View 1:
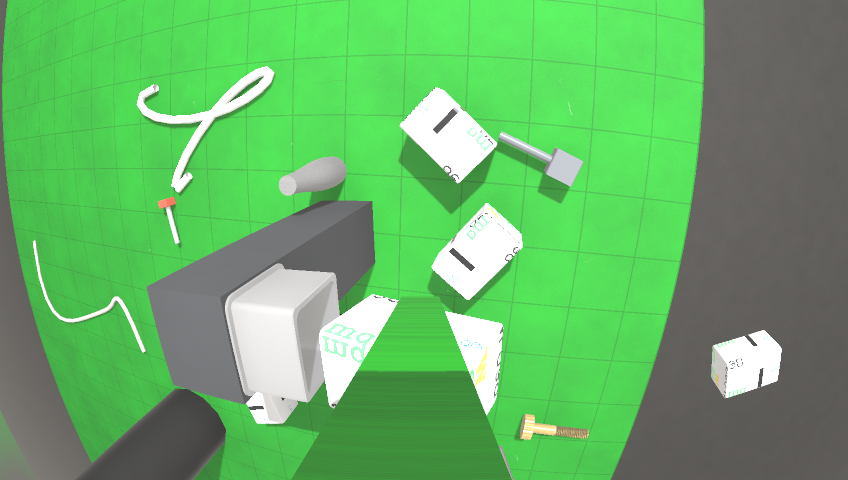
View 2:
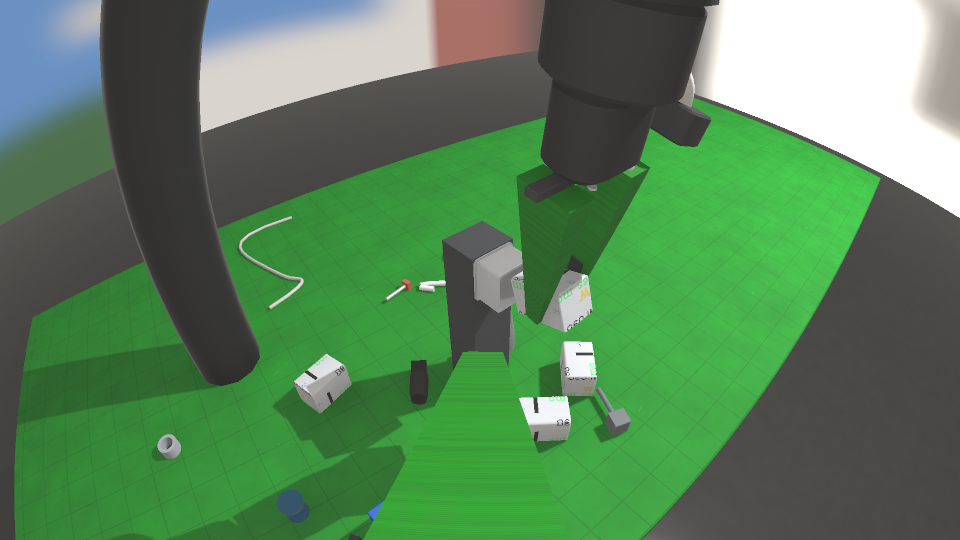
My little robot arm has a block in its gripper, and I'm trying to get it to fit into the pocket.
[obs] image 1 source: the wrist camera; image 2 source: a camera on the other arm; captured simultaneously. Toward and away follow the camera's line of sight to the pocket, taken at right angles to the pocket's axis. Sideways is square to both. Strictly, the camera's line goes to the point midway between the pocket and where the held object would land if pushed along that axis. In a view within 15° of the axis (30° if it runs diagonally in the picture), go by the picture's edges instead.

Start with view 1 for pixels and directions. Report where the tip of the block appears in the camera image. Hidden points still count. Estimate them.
(351, 349)
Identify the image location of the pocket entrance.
(321, 335)
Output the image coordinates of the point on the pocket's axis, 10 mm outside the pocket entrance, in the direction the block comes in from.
(347, 338)
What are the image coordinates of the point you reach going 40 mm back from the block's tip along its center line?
(464, 384)
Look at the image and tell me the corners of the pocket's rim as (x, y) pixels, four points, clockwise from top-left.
(295, 314), (334, 278), (341, 351), (309, 396)
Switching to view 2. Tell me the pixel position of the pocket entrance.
(515, 285)
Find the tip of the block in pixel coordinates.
(529, 287)
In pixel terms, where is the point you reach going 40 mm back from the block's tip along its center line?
(570, 301)
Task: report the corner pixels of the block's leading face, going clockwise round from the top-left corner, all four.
(510, 278), (539, 260), (546, 294), (518, 313)
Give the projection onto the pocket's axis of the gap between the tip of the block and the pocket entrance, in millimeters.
14.0 mm
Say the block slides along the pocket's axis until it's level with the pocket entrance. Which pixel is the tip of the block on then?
(515, 278)
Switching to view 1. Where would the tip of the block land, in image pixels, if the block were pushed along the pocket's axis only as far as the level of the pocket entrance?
(313, 345)
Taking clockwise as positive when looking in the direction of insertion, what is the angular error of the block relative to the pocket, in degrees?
-2°
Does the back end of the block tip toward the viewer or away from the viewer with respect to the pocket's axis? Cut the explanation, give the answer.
toward
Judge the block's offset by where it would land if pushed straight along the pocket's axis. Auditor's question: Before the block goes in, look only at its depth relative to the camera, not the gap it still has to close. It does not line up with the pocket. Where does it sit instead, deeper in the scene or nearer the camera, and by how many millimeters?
Nearer the camera, 6.0 mm
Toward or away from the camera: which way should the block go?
Away from the camera
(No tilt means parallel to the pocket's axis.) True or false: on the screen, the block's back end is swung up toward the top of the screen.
False
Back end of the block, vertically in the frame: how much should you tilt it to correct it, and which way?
10°, up
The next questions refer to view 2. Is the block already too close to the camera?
Yes
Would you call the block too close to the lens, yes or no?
Yes
